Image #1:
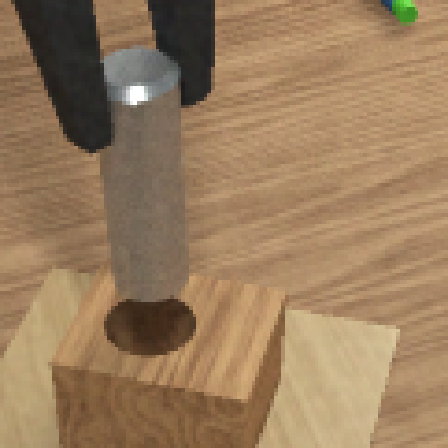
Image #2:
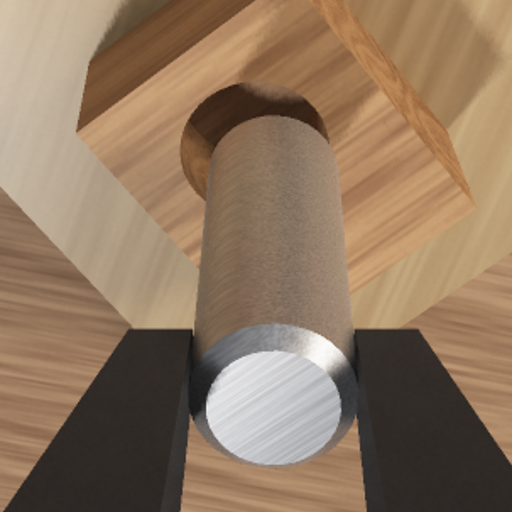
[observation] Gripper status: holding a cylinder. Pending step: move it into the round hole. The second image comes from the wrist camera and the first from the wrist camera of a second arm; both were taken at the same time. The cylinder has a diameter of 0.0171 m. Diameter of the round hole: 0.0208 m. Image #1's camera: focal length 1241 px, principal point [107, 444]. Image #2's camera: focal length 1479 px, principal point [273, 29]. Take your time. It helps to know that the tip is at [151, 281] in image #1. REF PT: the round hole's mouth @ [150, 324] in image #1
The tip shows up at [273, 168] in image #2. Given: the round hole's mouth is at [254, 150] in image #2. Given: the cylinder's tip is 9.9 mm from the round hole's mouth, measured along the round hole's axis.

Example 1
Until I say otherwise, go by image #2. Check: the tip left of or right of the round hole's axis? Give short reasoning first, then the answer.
Tip at [273, 168], round hole at [254, 150]
Gap along the axis ≈ 9.9 mm
Pushed straight in, it lands at [270, 137]
Its miss has a component of 16.4 px right
Scale that way ≈ 7.22 px/mm
Offset = 16.4 / 7.22 = 2.3 mm
So: right

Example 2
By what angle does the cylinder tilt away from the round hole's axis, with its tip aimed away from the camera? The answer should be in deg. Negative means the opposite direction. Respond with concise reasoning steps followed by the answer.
If it were straight, the cylinder would be seen about 26° from end-on
It's seen about 26° from end-on
Its tail end leans 26 - 26 = 0°
So: 0

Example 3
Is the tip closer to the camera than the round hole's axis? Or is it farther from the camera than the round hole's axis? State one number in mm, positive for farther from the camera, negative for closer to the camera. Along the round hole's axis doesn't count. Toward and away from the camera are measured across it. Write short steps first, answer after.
Image #2: tip at [273, 168], round hole at [254, 150]
Image #1: tip at [151, 281], round hole at [150, 324]
Let g be the gap along the axis, d the offset away from image #2's camera, and s the offset to the right in image #2
s ≈ 2.3 mm
In image #2 it looks 2.6 mm out along the axis: 0.42 g + 0.91 d - 0.01 s = 2.6
In image #1 it looks 9.2 mm out along the axis: 0.75 g - 0.52 d + 0.42 s = 9.2
Solving: g = 9.8 mm, d = -1.7 mm
So: -1.7

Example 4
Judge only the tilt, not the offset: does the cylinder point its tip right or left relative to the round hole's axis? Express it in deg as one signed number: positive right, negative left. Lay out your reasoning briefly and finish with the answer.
Tip at [273, 168]
50 mm back along its center line: [273, 389]
If it were straight, that would be at [297, 385]
The difference has a component of 24.0 px left
At about 9.96 px/mm, that's 24.0 / 9.96 = 2.4 mm
Its tail end leans asin(2.4 / 50) = 3° that way, so its tip points right
So: 3

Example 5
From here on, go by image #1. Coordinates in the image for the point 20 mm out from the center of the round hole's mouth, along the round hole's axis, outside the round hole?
[147, 253]

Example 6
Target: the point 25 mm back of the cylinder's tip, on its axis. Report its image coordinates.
[144, 189]

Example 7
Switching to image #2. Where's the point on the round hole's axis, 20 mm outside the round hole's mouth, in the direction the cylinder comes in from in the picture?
[260, 217]

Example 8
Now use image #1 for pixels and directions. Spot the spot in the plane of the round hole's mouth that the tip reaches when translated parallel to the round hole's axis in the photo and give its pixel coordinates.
[152, 315]

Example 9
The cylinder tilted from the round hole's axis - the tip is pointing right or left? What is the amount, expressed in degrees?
2° right

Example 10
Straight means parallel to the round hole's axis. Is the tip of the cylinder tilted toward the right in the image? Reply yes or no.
yes
